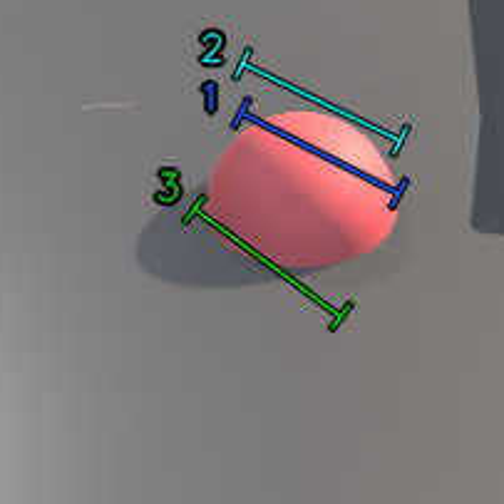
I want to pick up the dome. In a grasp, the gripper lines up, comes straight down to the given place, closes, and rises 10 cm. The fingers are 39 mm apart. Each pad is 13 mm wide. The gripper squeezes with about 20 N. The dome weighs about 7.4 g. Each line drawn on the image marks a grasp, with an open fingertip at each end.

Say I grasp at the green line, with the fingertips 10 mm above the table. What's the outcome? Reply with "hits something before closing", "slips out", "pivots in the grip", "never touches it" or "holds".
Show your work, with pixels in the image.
Open fingertips: (194, 209) and (340, 316)
Way in: clear.
Between the pads: nothing. They close 2 mm to the side of it.
Answer: never touches it
